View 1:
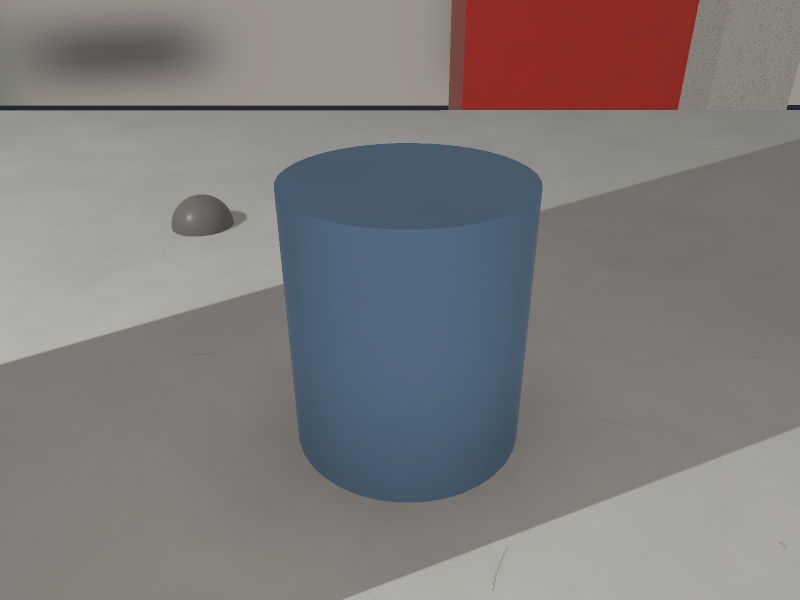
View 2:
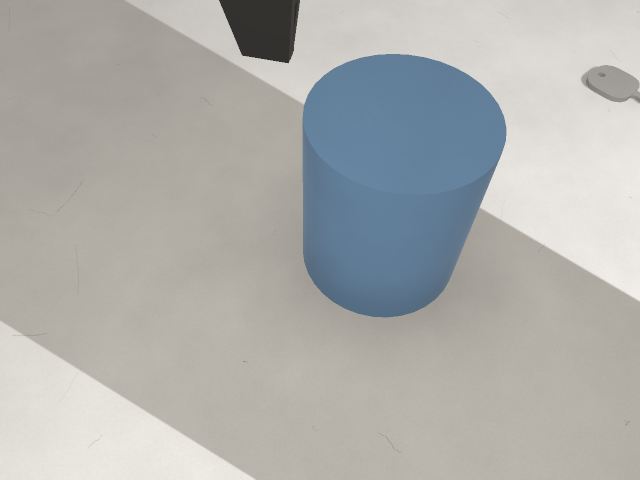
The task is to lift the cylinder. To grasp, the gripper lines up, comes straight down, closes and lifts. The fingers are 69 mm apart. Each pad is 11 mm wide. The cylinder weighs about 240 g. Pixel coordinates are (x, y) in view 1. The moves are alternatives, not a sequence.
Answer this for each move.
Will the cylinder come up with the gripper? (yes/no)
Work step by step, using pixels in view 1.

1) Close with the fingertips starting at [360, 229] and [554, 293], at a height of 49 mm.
Way in: clear.
The fingers overlap it by 29 mm from their tips.
Width at the pads: 61 mm
Once gripped, the pads press on it about 20° from head-on.
Weight: about 240 g
Center of mass: [407, 312], 19 mm horizontally from the middle of where it's gripped
The pads can hold that.
Answer: yes

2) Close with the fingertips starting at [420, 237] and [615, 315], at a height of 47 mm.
Way in: a finger hits the cylinder at [407, 146].
Answer: no
